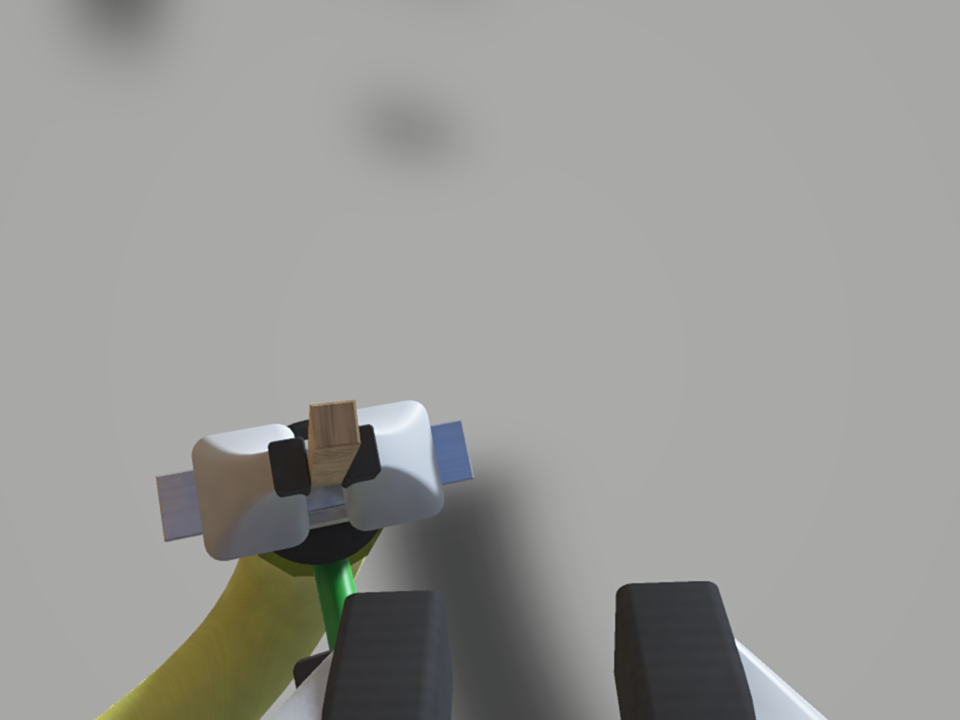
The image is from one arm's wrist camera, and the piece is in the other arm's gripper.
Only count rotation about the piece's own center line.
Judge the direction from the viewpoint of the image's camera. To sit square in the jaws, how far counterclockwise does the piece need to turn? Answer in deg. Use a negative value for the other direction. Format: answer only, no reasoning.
4
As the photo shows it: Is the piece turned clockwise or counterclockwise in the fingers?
Clockwise
